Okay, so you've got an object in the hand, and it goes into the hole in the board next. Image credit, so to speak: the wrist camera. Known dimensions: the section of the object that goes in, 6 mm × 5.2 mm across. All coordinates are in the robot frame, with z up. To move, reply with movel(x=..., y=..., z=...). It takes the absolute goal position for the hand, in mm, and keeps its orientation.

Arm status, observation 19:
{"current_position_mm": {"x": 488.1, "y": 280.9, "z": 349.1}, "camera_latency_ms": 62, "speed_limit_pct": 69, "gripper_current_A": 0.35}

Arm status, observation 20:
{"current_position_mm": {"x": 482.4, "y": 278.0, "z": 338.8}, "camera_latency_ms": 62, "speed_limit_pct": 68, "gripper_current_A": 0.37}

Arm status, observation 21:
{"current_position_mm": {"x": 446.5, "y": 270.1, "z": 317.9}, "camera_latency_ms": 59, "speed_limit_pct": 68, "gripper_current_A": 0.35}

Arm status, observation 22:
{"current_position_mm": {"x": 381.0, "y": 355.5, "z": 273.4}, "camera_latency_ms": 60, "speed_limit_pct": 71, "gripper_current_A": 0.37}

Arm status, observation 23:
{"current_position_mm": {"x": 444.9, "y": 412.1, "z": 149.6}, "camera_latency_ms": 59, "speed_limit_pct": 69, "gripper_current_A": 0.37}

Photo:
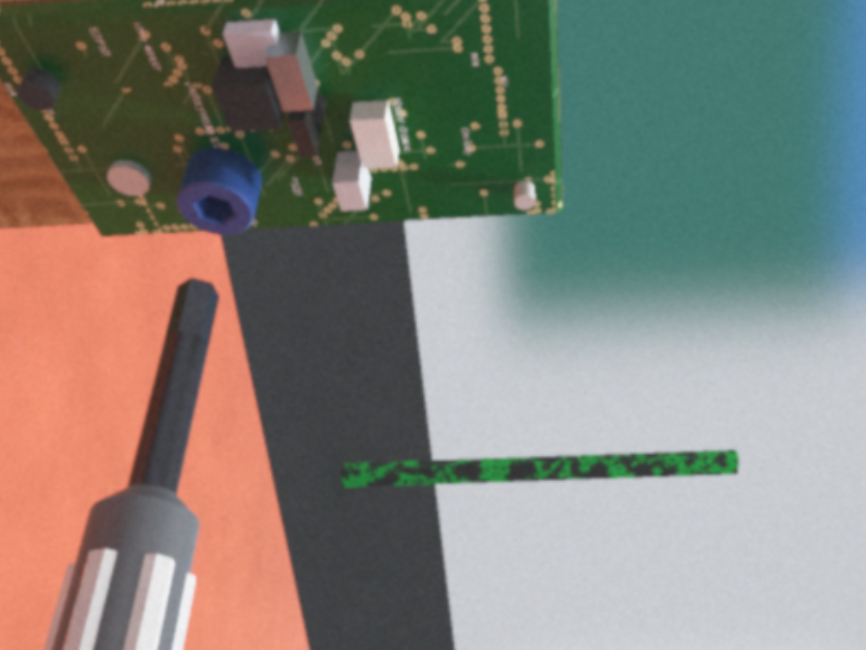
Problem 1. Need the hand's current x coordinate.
444.9 mm

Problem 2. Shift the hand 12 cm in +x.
movel(x=564.9, y=412.1, z=149.6)
